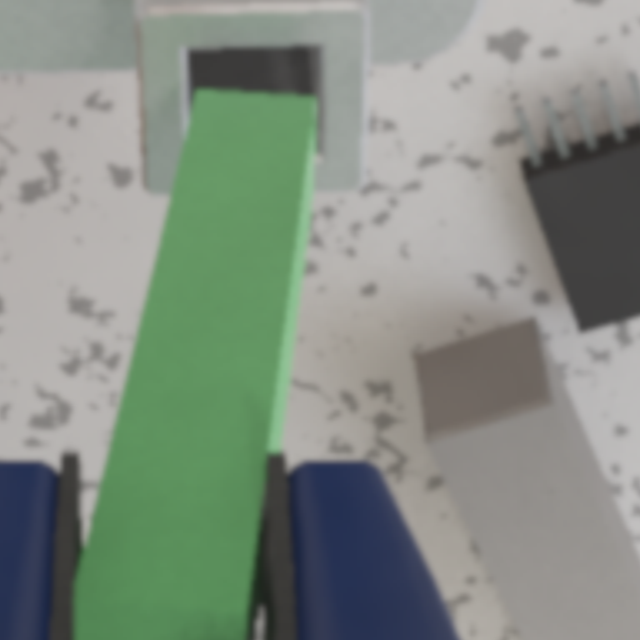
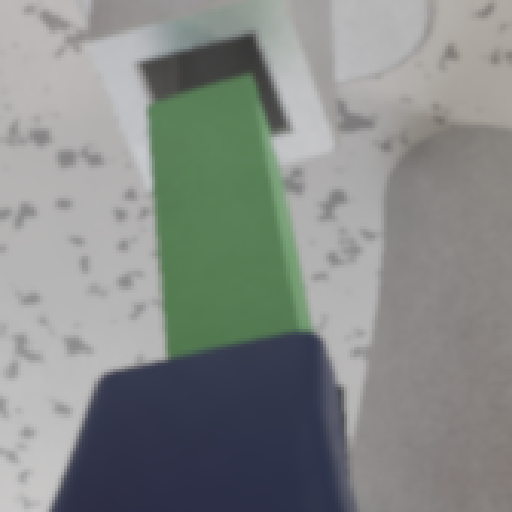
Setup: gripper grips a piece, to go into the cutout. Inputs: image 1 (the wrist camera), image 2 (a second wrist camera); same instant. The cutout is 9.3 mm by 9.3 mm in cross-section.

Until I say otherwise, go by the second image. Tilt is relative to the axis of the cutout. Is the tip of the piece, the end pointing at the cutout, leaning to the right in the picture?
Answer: No
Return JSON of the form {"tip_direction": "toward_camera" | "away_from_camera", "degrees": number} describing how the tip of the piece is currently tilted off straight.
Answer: {"tip_direction": "away_from_camera", "degrees": 9}
